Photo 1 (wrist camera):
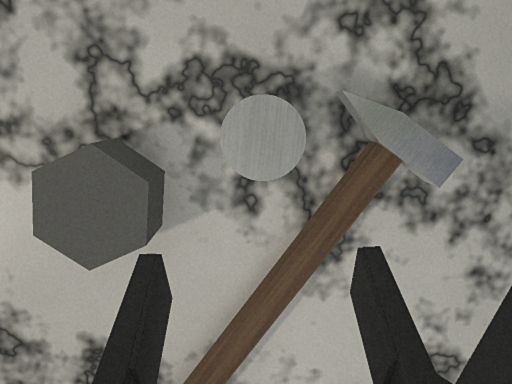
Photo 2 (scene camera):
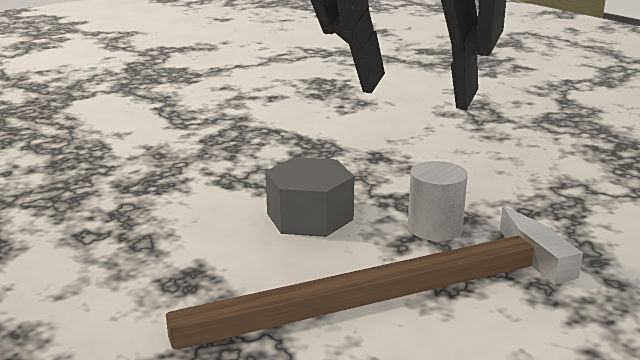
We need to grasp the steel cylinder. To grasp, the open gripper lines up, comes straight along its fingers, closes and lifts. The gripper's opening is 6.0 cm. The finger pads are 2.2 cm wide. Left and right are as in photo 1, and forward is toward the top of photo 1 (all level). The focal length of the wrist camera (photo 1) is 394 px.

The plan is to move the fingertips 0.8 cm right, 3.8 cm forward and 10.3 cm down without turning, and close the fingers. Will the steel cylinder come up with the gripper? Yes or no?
Yes
